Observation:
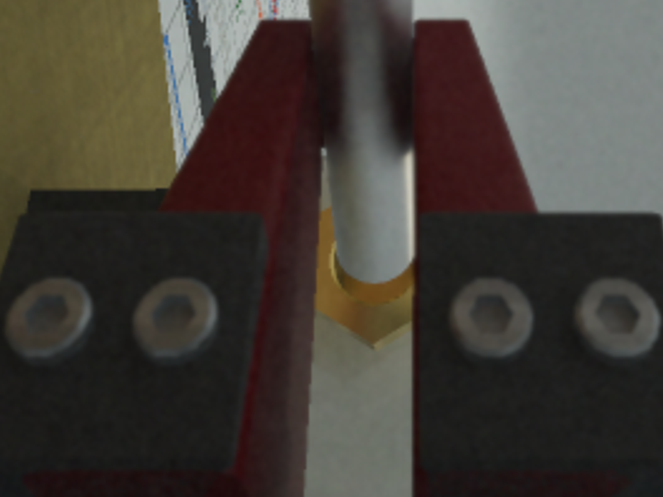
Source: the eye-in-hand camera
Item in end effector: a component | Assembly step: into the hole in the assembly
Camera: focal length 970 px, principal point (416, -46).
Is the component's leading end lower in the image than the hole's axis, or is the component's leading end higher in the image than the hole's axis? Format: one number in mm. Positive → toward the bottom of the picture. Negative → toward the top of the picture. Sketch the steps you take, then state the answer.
Tip at (375, 246), hole at (374, 258)
Gap along the axis ≈ 29.6 mm
Pushed straight in, it lands at (387, 292)
Its miss has a component of 33.6 px toward the bottom of the picture
Scale that way ≈ 6.61 px/mm
Offset = 33.6 / 6.61 = 5.1 mm
Answer: +5.1
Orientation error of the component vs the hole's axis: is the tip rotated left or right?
Left
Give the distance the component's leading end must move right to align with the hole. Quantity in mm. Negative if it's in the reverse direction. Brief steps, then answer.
Tip at (375, 246), hole at (374, 258)
Gap along the axis ≈ 29.6 mm
Pushed straight in, it lands at (387, 292)
Its miss has a component of 13.6 px right
Scale that way ≈ 6.4 px/mm
Offset = 13.6 / 6.4 = 2.1 mm
Answer: -2.1
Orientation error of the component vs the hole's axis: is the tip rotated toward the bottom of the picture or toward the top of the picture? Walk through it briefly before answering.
Tip at (375, 246)
30 mm back along its center line: (366, 103)
If it were straight, that would be at (355, 175)
The difference has a component of 76.5 px toward the top of the picture
At about 9.23 px/mm, that's 76.5 / 9.23 = 8.3 mm
Its rear end leans asin(8.3 / 30) = 16° that way, so its tip points toward the bottom of the picture
Answer: Down
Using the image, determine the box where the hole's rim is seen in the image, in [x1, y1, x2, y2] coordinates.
[333, 217, 416, 302]
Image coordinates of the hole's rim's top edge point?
(375, 217)
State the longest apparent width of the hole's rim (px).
86
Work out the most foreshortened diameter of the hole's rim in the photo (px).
82
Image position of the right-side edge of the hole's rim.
(416, 258)
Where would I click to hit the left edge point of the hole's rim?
(333, 259)
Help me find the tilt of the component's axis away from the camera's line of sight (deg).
29
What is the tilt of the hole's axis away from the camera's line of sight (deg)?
13
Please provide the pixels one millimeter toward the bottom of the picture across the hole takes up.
6.5
